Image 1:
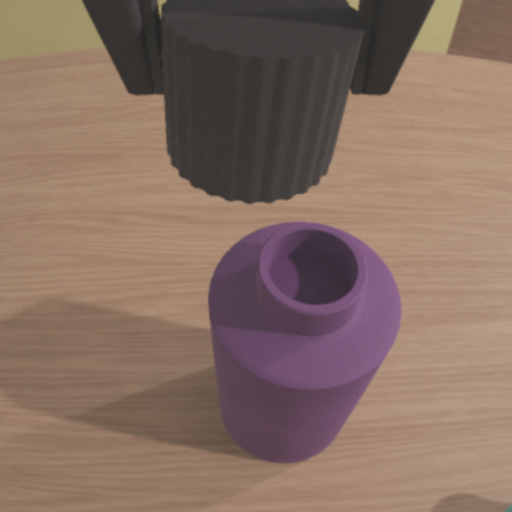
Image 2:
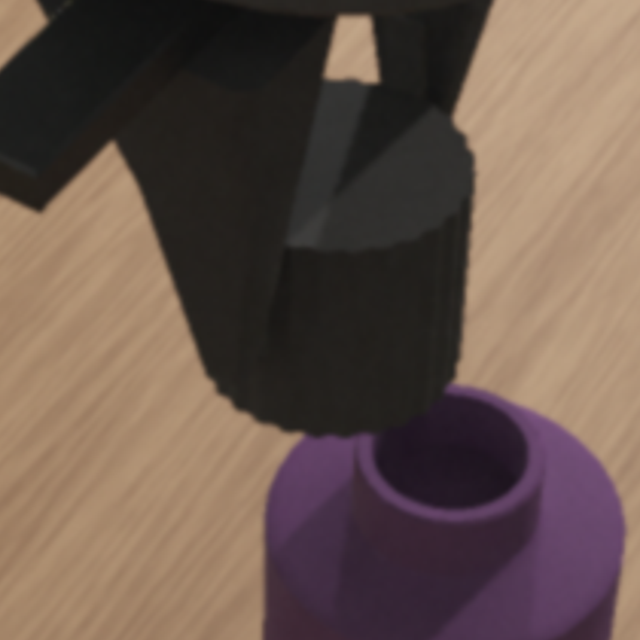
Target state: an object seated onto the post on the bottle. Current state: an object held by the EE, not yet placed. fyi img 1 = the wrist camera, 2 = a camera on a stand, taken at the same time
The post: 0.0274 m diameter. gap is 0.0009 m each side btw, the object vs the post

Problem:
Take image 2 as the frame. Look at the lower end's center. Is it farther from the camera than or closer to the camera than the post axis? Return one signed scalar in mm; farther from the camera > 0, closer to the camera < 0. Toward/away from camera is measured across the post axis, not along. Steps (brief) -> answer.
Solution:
Image 2: lower end at (329, 347), post at (450, 450)
Image 1: lower end at (250, 144), post at (313, 265)
Let g be the gap along the axis, d the offset away from image 2's camera, and s the offset to the right in image 2
s ≈ -17.3 mm
In image 2 it looks 12.5 mm out along the axis: 0.68 g + 0.74 d + 0.02 s = 12.5
In image 1 it looks -18.1 mm across the axis (right is positive): 0.75 d + 0.67 s = -18.1
Solving: g = 28.3 mm, d = -8.7 mm
Answer: -8.7
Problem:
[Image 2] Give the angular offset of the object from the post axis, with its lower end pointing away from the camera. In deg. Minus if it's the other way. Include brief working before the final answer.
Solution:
If it were straight, the object would be seen about 44° from end-on
It's seen about 48° from end-on
Its rear end leans 48 - 44 = 4° farther from the camera, so its lower end points closer to the camera
Answer: -4
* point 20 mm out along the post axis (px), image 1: (324, 211)
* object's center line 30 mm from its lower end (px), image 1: (262, 17)
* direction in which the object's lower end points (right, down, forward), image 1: [-0.08, 0.54, 0.84]
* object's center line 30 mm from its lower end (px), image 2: (337, 171)
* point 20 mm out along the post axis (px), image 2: (457, 352)
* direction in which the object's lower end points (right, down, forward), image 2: [-0.03, 0.72, 0.69]
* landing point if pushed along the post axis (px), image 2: (325, 490)
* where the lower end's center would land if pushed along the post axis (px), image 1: (248, 228)
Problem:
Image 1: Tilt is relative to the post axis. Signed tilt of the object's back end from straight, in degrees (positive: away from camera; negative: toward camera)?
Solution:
+2°
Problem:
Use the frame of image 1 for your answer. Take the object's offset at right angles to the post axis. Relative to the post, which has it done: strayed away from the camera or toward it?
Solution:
away
